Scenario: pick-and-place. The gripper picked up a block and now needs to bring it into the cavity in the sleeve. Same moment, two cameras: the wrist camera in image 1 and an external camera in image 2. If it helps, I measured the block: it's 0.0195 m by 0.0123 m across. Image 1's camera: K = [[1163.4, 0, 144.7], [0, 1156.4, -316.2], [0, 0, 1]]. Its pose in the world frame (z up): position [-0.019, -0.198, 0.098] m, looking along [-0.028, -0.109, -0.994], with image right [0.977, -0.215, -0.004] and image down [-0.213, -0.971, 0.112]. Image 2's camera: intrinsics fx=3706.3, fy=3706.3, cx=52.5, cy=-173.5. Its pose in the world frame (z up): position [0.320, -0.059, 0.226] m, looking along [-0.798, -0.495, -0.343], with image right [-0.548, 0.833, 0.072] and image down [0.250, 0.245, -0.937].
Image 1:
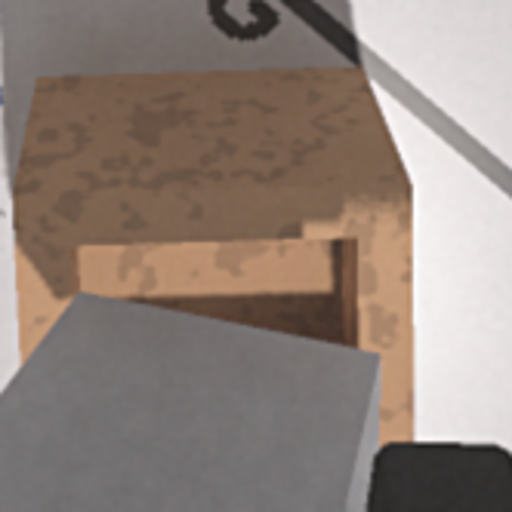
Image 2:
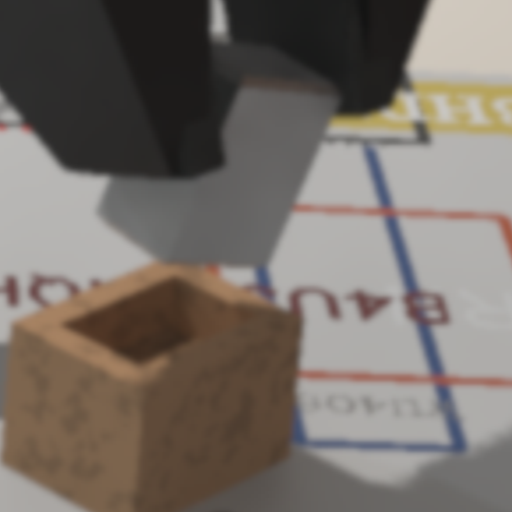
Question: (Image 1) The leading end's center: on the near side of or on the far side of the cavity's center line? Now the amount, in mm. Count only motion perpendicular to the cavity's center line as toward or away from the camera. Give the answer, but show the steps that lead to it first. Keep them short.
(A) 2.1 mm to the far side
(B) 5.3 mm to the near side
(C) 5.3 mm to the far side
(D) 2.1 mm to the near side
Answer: Image 1: leading end at x=224, y=409, cavity at x=215, y=329
Image 2: leading end at x=179, y=246, cavity at x=158, y=320
Let g be the gap along the axis, d the offset away from image 1's camera, and s the offset to the right in image 1
s ≈ 0.1 mm
In image 1 it looks 4.5 mm out along the axis: 0.58 g + 0.81 d = 4.5
In image 2 it looks 8.9 mm out along the axis: 0.89 g + 0.28 d - 0.37 s = 8.9
Solving: g = 10.7 mm, d = -2.1 mm
So: D
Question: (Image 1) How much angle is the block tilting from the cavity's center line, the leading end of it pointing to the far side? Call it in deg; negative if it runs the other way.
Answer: 9
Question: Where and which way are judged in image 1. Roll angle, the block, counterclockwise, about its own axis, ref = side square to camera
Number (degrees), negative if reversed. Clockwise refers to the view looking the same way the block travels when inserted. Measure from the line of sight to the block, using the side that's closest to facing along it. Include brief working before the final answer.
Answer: Across its leading end, its midline runs from x=95, y=379 to x=364, y=442
Square to the camera, that would run from x=105, y=334 to x=353, y=490
So it's rolled about 21° counterclockwise
So: 21
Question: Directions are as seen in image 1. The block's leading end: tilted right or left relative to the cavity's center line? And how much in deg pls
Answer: 18° right
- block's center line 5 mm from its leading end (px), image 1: x=203, y=458
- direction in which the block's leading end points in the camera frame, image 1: [0.32, 0.01, 0.95]
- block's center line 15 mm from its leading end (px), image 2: x=228, y=132
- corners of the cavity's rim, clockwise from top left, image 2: x=58, y=324, x=174, y=274, x=258, y=315, x=142, y=367
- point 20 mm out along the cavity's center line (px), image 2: x=172, y=168
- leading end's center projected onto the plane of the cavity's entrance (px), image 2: x=172, y=326
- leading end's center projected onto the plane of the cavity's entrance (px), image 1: x=215, y=301
